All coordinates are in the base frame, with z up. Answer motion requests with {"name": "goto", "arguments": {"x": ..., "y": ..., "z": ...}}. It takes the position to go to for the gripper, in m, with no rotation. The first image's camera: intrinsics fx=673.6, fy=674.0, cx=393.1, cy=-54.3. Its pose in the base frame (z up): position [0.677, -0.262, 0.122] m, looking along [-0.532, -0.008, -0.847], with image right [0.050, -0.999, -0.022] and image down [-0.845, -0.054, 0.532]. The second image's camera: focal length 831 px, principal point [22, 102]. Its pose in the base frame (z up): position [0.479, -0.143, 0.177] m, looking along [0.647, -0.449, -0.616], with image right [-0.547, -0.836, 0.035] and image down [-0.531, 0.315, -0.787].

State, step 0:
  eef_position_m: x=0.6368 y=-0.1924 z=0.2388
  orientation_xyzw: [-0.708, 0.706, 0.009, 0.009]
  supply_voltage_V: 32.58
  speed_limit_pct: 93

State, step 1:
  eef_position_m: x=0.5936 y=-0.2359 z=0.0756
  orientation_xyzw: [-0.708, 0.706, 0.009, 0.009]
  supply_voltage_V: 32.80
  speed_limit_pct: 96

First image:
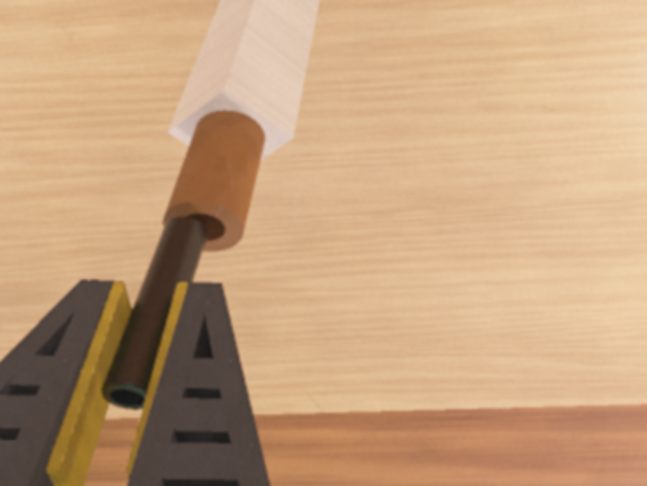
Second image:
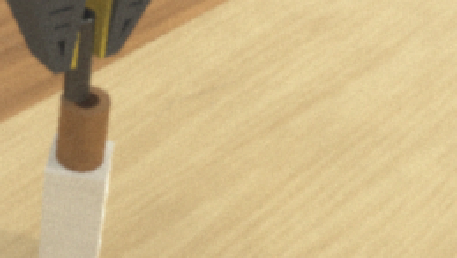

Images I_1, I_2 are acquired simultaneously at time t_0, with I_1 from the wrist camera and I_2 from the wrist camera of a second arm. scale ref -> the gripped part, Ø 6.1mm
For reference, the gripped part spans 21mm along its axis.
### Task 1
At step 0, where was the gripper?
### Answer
x=0.6368 y=-0.1924 z=0.2388
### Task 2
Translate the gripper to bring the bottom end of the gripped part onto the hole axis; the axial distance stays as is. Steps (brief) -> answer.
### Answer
Now at x=0.5936 y=-0.2359 z=0.0756
Move by x=-0.0012 y=-0.0018 z=0.0000
x: 0.5936 - 0.0012 = 0.5924
y: -0.2359 - 0.0018 = -0.2377
z: 0.0756 + 0.0000 = 0.0756
=> {"name": "goto", "arguments": {"x": 0.5924, "y": -0.2377, "z": 0.0756}}
